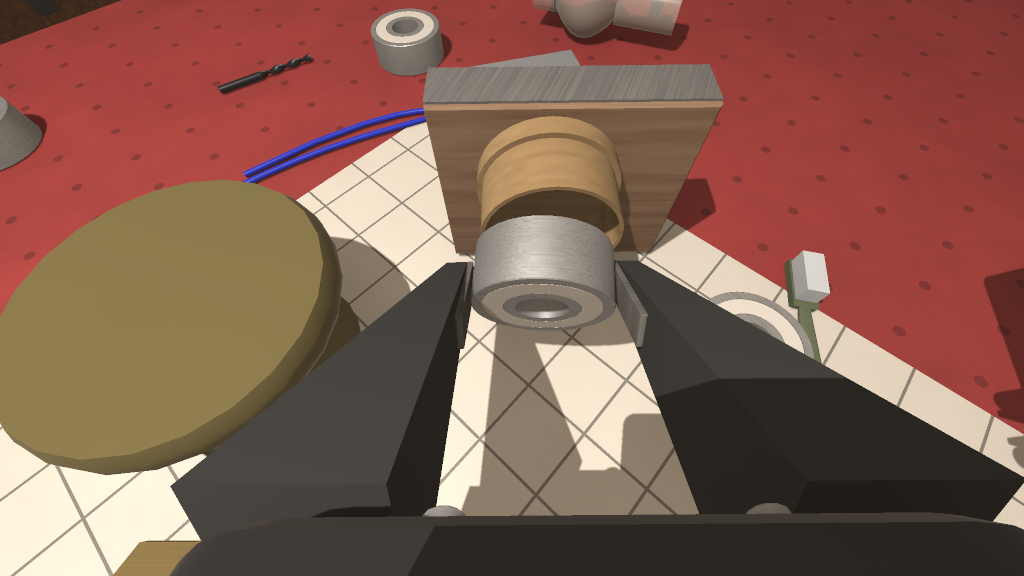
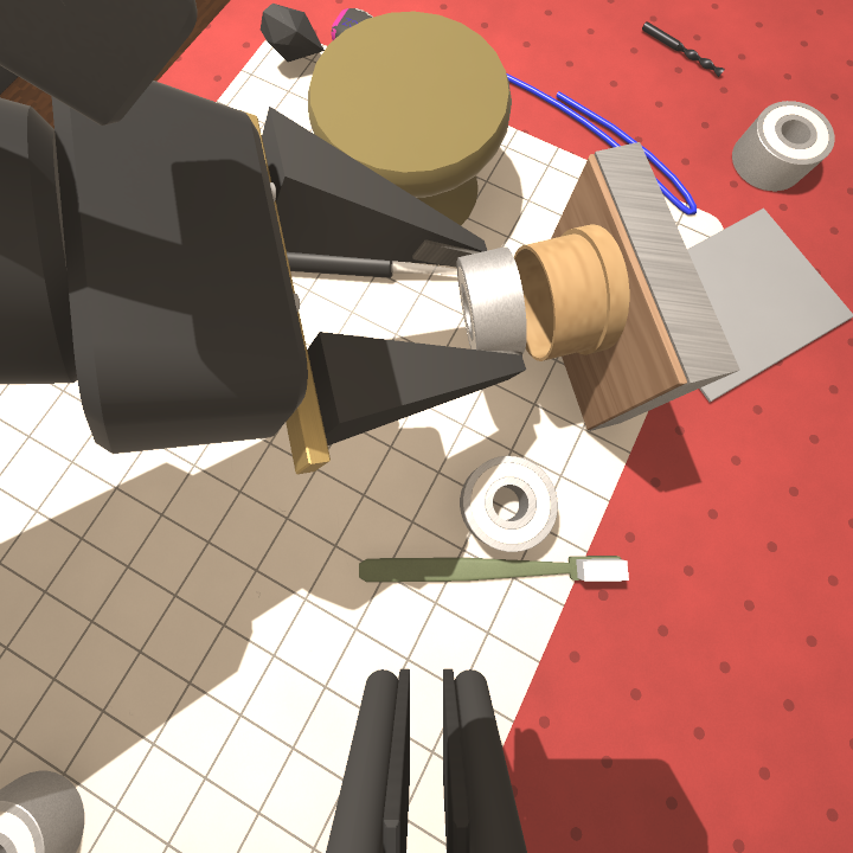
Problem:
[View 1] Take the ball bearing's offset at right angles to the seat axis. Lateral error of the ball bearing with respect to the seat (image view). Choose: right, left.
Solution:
Left
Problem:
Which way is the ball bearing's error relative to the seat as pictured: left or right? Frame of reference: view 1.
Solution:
Left
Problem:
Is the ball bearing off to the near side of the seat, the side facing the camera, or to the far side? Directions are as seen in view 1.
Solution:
near
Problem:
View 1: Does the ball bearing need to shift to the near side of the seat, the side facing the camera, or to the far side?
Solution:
far
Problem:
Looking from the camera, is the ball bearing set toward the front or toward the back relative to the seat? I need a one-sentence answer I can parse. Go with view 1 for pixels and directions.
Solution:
It is set toward the front.
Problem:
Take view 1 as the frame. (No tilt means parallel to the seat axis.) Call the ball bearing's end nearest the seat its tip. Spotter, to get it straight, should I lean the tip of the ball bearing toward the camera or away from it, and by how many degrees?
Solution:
Away from the camera, 5.7°
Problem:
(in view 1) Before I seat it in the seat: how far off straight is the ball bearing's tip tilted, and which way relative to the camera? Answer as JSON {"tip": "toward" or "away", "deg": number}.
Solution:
{"tip": "toward", "deg": 5.7}
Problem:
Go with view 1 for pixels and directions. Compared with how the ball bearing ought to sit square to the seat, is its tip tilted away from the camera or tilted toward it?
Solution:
Toward it
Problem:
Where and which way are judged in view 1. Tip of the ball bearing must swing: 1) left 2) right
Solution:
1
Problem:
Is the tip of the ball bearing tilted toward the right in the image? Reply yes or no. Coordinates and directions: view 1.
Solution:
yes
